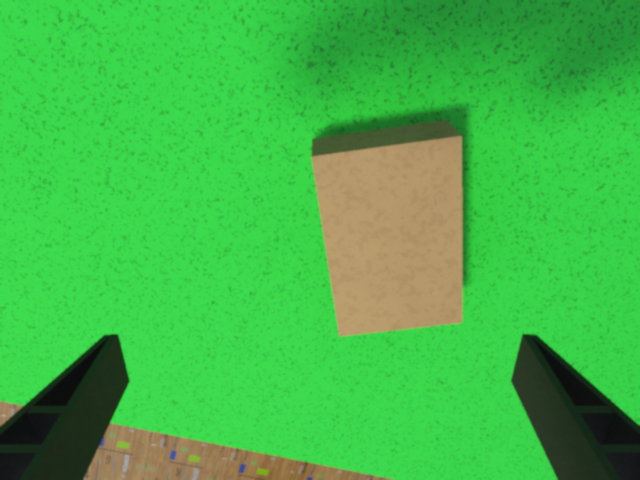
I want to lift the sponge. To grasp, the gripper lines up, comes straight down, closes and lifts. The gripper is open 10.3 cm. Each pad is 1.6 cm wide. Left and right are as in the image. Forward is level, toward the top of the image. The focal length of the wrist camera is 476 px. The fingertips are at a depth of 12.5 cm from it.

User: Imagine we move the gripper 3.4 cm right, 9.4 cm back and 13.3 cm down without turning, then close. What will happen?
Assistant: It slips out as the fingers close.

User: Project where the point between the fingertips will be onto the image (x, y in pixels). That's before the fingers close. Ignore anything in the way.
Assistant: (376, 326)
